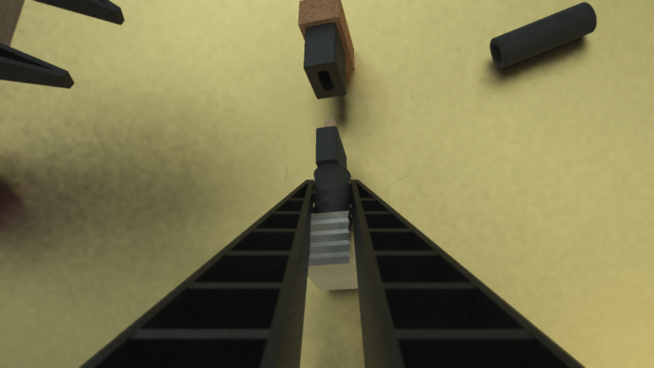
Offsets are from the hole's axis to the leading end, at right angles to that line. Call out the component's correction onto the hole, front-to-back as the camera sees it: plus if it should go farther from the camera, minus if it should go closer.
-1.7 mm
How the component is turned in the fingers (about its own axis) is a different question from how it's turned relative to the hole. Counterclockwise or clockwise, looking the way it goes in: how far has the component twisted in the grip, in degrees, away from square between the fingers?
counterclockwise, 11 degrees
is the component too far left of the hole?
no
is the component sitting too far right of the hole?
yes
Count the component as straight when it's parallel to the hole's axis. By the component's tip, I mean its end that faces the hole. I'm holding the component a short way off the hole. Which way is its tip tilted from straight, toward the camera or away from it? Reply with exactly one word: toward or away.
away
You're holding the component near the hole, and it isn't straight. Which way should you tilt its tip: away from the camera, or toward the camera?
toward
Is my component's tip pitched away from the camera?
Yes.
